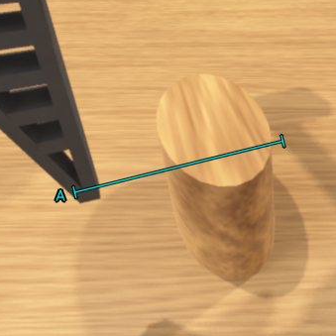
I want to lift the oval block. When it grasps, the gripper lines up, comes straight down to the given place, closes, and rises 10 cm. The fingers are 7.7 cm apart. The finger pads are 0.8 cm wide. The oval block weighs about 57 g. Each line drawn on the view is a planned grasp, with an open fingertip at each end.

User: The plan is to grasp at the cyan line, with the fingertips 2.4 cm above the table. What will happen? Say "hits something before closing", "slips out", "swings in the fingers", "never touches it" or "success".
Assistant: success
